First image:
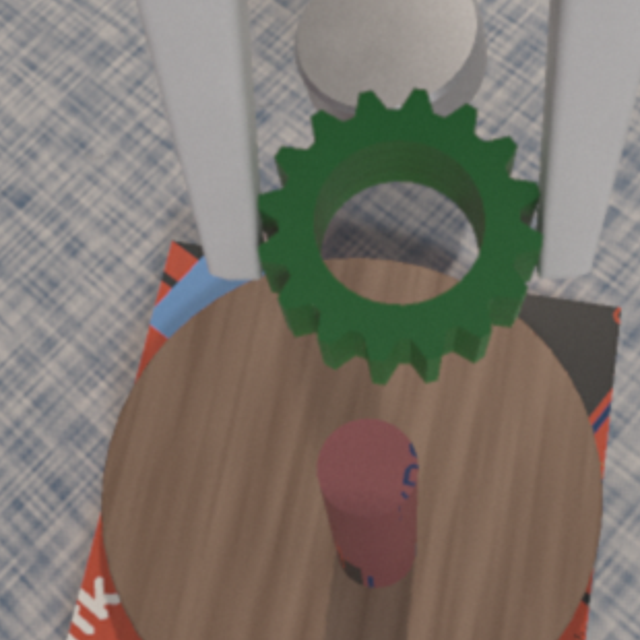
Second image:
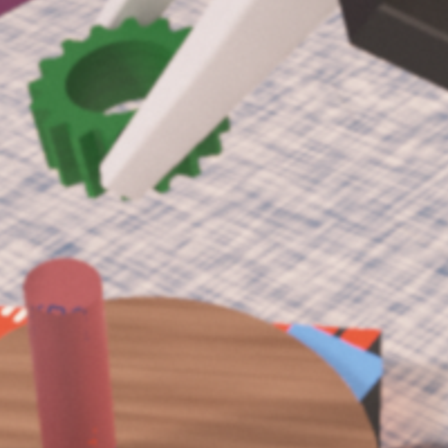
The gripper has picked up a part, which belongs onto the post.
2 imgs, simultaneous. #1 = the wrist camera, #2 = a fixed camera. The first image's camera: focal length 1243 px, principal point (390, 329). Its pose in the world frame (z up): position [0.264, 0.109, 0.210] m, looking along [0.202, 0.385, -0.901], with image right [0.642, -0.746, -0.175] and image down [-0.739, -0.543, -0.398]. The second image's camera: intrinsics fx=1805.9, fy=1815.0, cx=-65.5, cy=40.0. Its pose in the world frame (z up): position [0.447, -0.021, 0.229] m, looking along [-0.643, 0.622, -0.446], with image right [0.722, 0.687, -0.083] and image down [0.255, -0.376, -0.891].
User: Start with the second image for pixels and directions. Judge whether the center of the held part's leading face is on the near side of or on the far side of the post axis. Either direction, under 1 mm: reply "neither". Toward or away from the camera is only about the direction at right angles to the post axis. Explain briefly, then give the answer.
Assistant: The second image: leading end at (136, 136), post at (62, 285)
The first image: leading end at (399, 256), post at (367, 467)
Let g be the gap along the axis, d the offset away from the second image's camera, and s the offset to the right in the second image
s ≈ 13.7 mm
In the second image it looks 21.0 mm out along the axis: 0.72 g + 0.69 d - 0.02 s = 21.0
In the first image it looks 5.8 mm across the axis (right is positive): -1.0 d + 0.09 s = 5.8
Solving: g = 33.9 mm, d = -4.6 mm
=> Near side
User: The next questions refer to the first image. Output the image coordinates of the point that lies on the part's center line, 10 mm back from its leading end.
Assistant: (399, 226)
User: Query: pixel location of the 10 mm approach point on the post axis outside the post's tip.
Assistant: (365, 444)
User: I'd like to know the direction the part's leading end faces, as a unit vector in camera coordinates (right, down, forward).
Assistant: [0.01, 0.24, 0.97]
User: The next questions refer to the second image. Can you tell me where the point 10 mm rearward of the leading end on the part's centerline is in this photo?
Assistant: (123, 84)
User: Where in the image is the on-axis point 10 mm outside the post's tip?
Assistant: (57, 239)
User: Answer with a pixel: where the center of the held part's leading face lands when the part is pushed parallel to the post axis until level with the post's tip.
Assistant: (147, 298)
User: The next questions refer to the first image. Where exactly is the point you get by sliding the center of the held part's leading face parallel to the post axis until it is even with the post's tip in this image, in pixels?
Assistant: (401, 366)
